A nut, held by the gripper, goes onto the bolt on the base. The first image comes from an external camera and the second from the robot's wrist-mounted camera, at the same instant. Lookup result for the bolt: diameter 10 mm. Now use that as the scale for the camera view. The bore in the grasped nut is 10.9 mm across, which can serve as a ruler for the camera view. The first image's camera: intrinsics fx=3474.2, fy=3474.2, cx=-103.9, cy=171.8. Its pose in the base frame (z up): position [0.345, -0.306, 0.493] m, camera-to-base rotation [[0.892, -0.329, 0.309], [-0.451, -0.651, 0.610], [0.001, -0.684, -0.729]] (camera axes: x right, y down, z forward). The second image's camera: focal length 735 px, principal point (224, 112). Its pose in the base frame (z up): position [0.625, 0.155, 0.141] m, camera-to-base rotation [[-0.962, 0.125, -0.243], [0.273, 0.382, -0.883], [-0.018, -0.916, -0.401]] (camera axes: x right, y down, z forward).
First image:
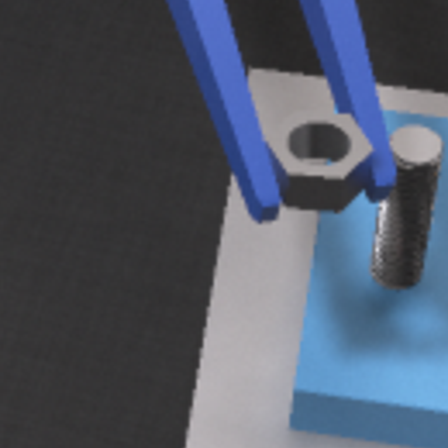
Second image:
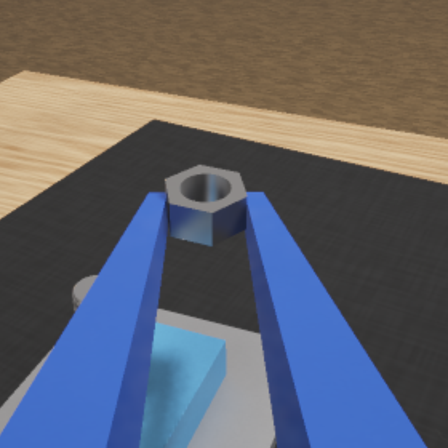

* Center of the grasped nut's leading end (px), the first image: (316, 179)
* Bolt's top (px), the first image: (415, 144)
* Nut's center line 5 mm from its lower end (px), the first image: (318, 158)
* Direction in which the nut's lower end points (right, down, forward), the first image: [0.03, 0.72, 0.69]
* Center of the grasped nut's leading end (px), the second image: (205, 221)
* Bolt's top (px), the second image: (96, 288)
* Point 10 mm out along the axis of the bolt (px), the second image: (91, 246)
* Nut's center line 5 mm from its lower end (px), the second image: (205, 201)
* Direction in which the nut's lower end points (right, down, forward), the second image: [0.00, 0.89, 0.46]
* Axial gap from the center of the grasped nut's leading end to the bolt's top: 8.0 mm
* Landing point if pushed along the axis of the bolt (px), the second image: (206, 252)
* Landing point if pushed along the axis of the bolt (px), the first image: (312, 211)
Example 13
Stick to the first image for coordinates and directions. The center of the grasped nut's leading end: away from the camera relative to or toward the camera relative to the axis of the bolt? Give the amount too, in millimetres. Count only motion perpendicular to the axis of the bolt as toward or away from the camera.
Toward, 19.6 mm
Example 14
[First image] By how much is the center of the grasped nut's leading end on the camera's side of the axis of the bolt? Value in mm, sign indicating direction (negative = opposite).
19.6
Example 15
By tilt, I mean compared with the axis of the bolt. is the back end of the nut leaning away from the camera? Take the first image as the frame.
yes
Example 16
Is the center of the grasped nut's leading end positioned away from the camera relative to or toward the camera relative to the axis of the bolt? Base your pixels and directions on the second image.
Away
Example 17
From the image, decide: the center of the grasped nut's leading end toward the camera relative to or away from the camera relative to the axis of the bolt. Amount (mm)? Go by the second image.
Away, 9.1 mm
